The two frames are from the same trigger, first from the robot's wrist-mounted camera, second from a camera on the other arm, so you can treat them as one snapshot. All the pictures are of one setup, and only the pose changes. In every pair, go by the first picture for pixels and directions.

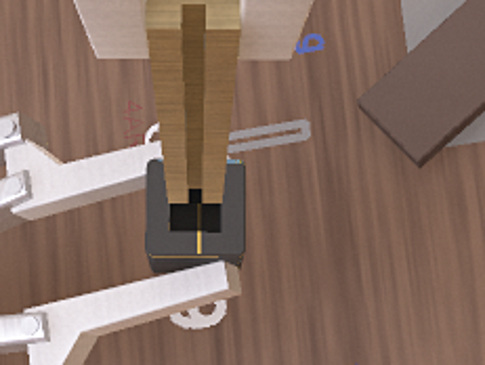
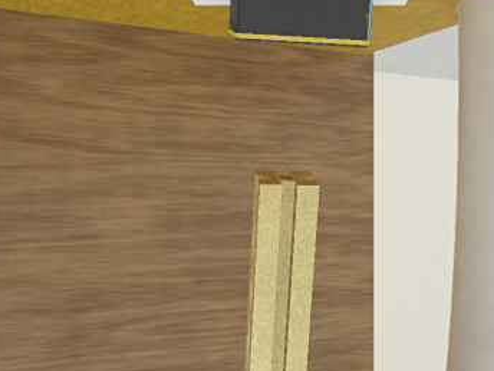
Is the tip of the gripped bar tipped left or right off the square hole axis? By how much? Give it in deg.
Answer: 0°
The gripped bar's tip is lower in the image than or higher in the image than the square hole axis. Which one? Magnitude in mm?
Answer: 0.0 mm
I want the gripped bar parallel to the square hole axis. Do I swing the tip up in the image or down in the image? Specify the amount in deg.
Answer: 0°

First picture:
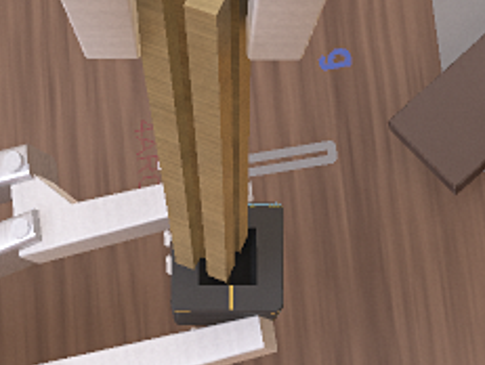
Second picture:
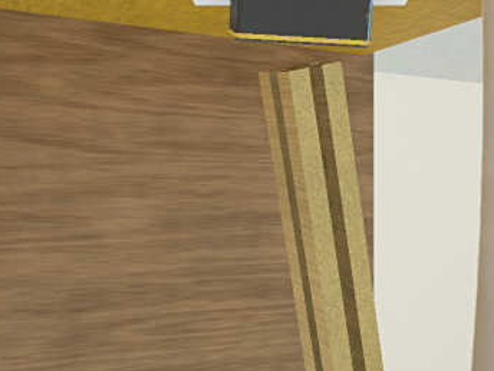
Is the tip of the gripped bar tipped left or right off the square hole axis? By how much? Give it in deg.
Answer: Right, 2°
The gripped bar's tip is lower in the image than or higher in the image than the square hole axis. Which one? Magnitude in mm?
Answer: Higher, 0.6 mm
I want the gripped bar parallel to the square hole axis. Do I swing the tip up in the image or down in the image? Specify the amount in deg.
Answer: Up, 12°

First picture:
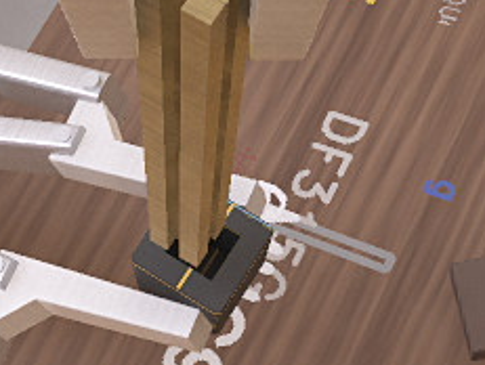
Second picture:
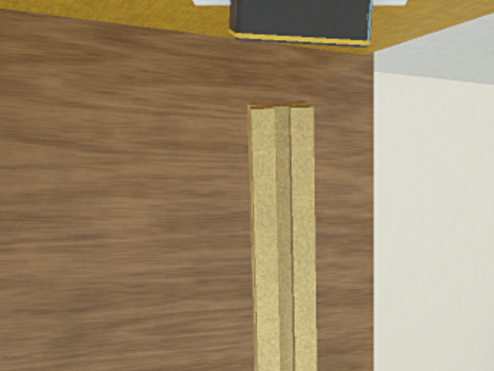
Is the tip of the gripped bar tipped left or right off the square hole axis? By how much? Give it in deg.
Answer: 0°
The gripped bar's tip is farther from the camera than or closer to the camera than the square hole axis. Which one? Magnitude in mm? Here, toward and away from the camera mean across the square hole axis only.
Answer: Closer, 0.9 mm
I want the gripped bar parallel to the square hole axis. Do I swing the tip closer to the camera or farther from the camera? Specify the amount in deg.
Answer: Farther, 5°

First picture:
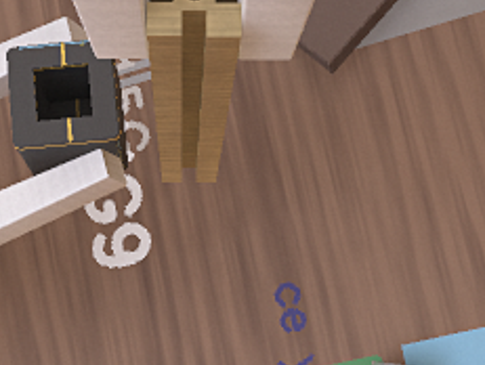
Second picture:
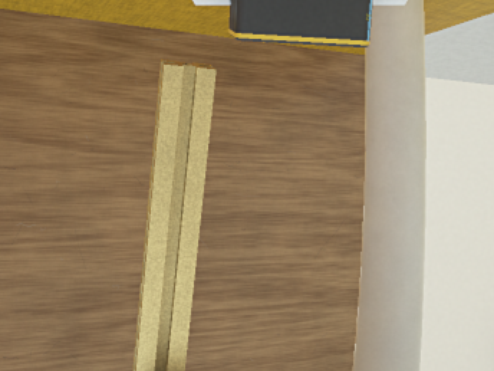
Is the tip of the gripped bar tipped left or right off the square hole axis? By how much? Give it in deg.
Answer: 0°
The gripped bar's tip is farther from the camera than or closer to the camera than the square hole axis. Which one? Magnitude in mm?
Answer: Closer, 20.5 mm
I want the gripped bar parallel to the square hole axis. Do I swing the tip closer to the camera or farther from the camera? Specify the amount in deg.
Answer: Closer, 4°
